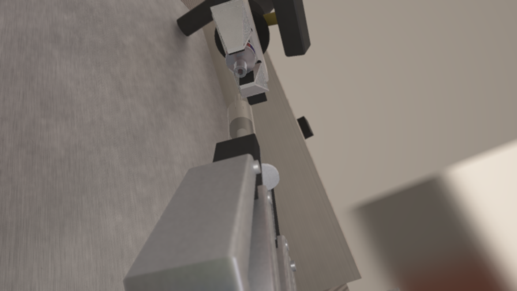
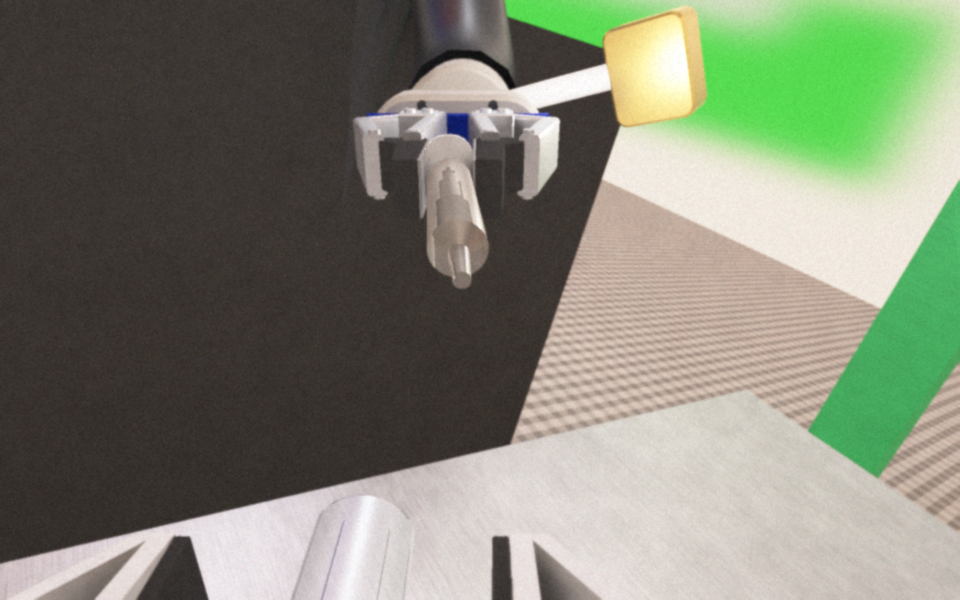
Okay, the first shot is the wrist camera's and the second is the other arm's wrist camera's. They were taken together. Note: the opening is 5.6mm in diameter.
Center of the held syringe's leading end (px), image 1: (238, 96)
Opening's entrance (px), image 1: (240, 71)
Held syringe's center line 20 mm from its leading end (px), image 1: (239, 112)
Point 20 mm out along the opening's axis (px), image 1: (240, 81)
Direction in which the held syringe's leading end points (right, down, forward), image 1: [-0.10, -0.61, 0.79]
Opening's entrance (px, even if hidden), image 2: (365, 530)
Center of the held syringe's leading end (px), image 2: (461, 280)
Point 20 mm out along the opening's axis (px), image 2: (390, 421)
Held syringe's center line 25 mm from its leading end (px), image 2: (456, 238)
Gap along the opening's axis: 67.2 mm
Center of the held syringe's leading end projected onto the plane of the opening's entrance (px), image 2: (444, 515)
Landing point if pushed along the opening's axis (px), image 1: (239, 61)
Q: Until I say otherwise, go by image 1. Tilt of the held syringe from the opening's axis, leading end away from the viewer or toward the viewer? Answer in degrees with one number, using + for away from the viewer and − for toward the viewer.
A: -4
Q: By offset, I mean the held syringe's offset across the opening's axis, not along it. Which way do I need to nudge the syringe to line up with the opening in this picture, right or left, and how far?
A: Right, 0.9 mm
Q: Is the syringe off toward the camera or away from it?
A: toward
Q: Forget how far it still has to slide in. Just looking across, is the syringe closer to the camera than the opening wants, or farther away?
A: closer
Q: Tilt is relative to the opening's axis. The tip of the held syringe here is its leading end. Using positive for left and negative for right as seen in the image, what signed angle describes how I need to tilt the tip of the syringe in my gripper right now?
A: -4°
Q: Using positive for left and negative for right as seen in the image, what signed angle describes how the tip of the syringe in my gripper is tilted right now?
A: 4°
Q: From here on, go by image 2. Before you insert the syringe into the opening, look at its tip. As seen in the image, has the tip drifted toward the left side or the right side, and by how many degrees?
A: The right side, 5 degrees
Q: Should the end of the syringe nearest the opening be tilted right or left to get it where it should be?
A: left
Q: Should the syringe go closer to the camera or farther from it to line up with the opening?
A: Farther
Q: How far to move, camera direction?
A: 3.7 mm away from the camera.
